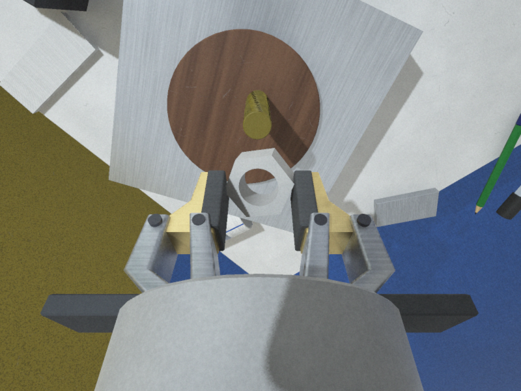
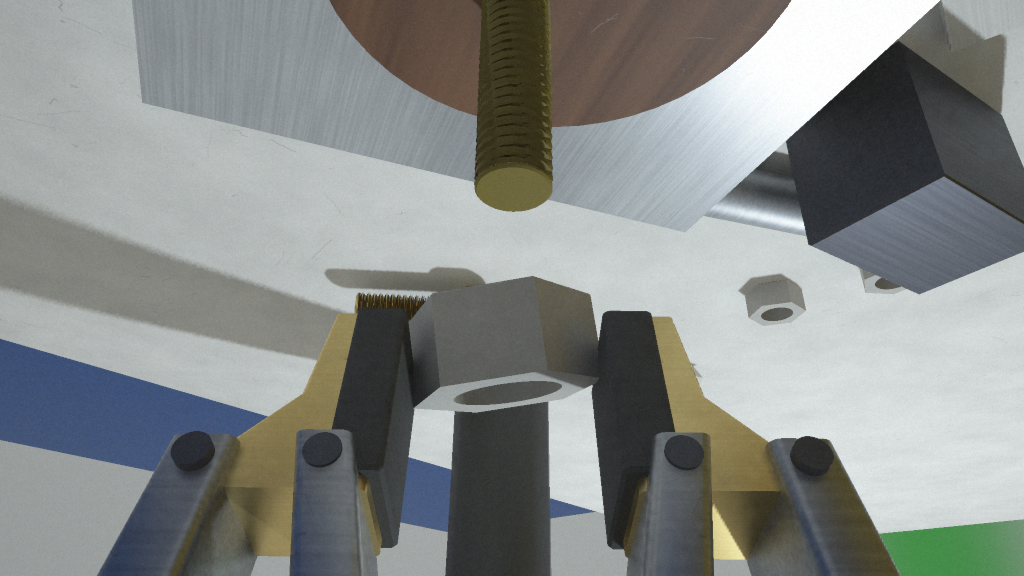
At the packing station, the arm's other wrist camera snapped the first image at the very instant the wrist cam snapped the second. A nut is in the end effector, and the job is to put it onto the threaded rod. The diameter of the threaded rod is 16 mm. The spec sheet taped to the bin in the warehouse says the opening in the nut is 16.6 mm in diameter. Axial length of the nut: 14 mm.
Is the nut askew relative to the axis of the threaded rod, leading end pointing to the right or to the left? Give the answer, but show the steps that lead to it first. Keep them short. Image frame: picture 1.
Leading end at (262, 177)
10 mm back along its center line: (259, 184)
If it were straight, that would be at (262, 188)
The difference has a component of 3.3 px to the left
At about 2.35 px/mm, that's 3.3 / 2.35 = 1.4 mm
Its back end leans asin(1.4 / 10) = 8° that way, so its leading end points to the right
=> right

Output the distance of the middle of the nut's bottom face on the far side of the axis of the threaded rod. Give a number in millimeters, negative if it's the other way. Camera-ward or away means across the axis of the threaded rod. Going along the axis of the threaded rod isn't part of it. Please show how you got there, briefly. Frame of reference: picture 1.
Picture 1: leading end at (262, 177), threaded rod at (257, 126)
Picture 2: leading end at (496, 308), threaded rod at (513, 190)
Let g be the gap along the axis, d the offset away from picture 1's camera, and s the offset to the right in picture 1
s ≈ 2.3 mm
In picture 1 it looks 22.8 mm out along the axis: 0.31 g + 0.95 d - 0.02 s = 22.8
In picture 2 it looks 18.4 mm out along the axis: 0.81 g - 0.59 d = 18.4
Solving: g = 32.5 mm, d = 13.4 mm
=> +13.4

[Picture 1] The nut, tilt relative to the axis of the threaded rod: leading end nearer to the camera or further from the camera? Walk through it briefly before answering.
Leading end at (262, 177)
10 mm back along its center line: (259, 184)
If it were straight, that would be at (262, 188)
The difference has a component of 3.5 px nearer to the camera
At about 2.03 px/mm, that's 3.5 / 2.03 = 1.7 mm
Its back end leans asin(1.7 / 10) = 10° that way, so its leading end points further from the camera
=> further
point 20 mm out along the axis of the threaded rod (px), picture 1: (257, 139)
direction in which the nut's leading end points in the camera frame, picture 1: [0.14, -0.38, 0.92]
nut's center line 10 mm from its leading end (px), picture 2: (504, 370)
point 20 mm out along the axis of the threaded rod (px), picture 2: (512, 279)
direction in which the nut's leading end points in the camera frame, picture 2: [-0.13, -0.94, 0.32]
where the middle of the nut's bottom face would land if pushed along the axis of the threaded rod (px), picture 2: (500, 145)
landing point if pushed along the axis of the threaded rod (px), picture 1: (261, 149)

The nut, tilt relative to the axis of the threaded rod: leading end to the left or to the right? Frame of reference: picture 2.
left

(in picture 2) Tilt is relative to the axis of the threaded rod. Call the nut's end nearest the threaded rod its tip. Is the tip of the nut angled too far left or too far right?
Too far left

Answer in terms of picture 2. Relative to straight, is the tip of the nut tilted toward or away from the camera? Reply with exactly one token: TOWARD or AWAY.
TOWARD

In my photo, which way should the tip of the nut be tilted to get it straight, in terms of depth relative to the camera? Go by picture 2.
Away from the camera
